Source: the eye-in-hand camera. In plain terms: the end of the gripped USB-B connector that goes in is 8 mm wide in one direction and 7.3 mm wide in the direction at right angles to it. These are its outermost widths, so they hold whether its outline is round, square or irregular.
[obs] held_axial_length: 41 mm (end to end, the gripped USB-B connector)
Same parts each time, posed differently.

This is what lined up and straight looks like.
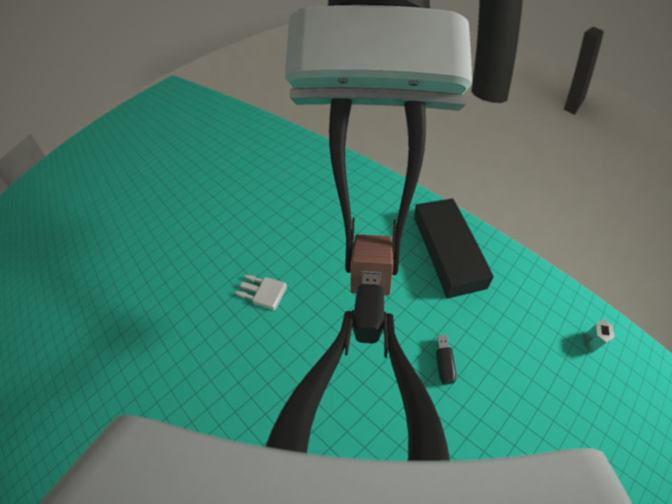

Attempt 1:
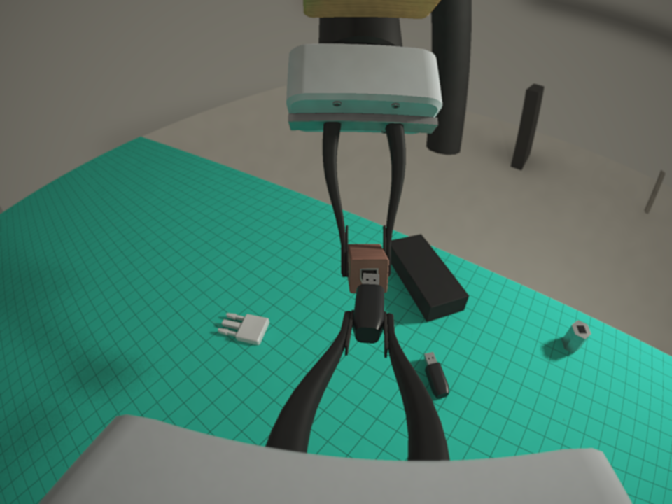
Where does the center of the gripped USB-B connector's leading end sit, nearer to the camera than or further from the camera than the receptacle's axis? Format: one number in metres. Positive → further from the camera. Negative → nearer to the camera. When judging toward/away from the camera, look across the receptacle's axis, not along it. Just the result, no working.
-0.0031
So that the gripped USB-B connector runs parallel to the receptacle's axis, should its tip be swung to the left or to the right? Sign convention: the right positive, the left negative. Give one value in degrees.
-11.7
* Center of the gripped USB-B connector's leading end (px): (371, 279)

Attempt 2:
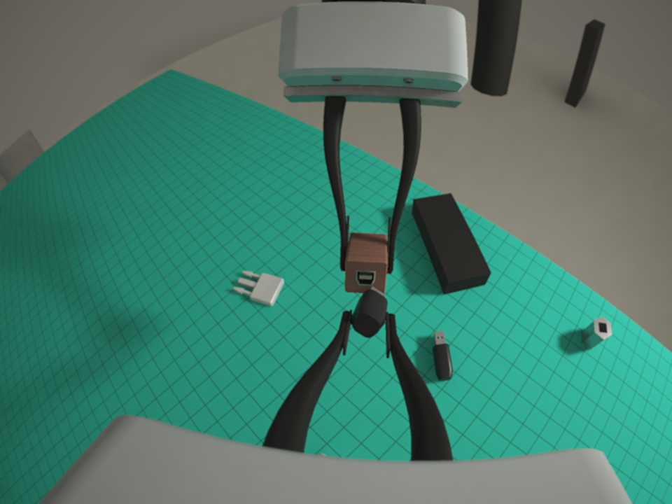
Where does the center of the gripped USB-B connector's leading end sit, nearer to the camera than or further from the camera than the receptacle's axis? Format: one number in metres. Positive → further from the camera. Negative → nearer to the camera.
0.0094
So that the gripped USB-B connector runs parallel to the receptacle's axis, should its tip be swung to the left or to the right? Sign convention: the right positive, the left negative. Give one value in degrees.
-4.7
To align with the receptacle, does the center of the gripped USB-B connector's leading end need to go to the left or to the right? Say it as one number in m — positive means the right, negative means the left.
-0.0053
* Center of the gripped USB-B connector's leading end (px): (374, 295)
